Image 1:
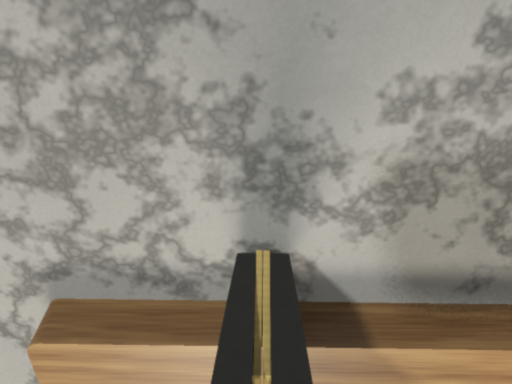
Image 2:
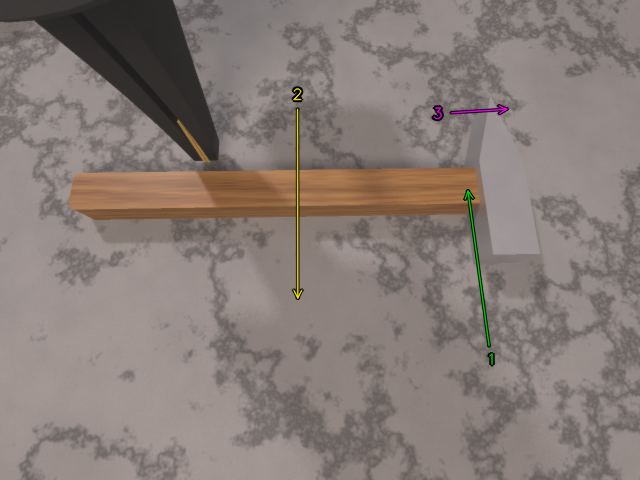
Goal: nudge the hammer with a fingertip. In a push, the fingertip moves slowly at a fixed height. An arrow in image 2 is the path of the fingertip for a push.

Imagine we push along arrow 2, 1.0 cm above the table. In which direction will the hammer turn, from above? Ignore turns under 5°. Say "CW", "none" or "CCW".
CCW
